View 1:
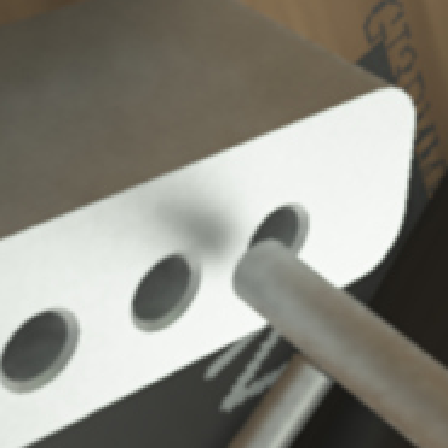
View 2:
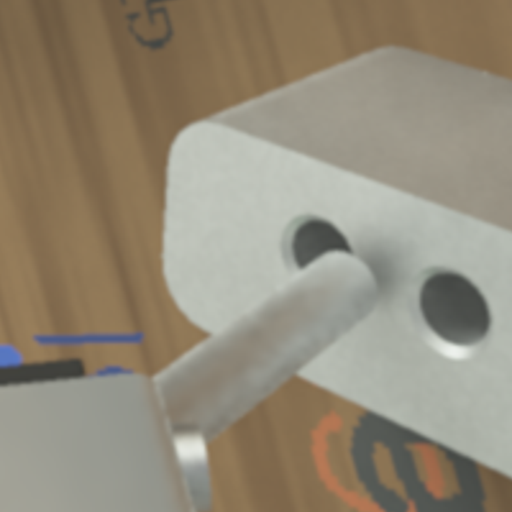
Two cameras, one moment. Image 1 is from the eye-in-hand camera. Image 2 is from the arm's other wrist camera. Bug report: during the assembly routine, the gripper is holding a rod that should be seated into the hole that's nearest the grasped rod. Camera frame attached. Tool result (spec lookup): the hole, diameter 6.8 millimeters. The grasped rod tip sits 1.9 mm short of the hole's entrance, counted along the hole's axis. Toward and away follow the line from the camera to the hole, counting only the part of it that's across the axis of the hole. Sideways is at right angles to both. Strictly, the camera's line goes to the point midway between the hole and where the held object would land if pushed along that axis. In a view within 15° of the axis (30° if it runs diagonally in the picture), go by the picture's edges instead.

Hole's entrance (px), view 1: (278,241)
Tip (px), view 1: (255,267)
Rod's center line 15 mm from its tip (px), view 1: (355,346)
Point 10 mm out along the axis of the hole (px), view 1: (350,288)
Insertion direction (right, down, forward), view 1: [-0.74, -0.37, 0.56]
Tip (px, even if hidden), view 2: (349,282)
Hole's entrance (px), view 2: (317,257)
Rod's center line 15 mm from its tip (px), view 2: (261,349)
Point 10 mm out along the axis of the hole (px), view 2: (251,292)
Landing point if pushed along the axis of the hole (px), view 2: (361,275)
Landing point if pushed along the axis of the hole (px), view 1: (241,257)

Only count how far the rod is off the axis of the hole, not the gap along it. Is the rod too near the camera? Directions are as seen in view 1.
Yes

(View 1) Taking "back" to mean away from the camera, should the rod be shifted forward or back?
back

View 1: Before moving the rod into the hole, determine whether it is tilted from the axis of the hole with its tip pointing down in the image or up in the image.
Up

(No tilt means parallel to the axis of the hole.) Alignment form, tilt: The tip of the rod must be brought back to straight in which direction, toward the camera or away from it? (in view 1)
The tip must be brought back 5.2° toward the camera.

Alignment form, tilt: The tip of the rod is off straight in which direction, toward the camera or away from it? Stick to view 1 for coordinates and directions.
The tip is off straight by 5.2° away from the camera.

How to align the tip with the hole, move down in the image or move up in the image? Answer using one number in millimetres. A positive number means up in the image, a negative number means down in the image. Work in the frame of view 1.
3.2
